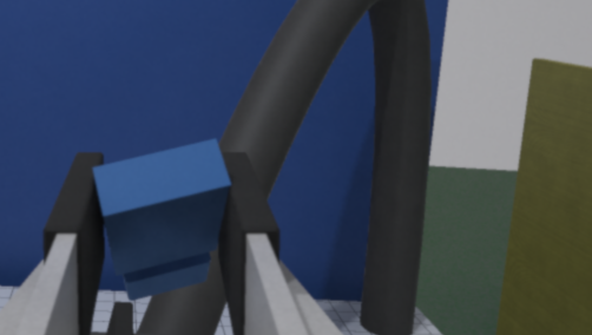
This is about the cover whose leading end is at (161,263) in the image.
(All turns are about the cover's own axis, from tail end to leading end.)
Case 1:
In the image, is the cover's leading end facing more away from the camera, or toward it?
Away
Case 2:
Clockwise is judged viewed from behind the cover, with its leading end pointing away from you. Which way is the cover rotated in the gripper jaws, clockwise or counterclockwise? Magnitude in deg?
Counterclockwise, 14 degrees
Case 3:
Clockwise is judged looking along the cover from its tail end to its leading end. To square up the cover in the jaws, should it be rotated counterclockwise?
No
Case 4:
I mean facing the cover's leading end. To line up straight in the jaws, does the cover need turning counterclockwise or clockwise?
Counterclockwise
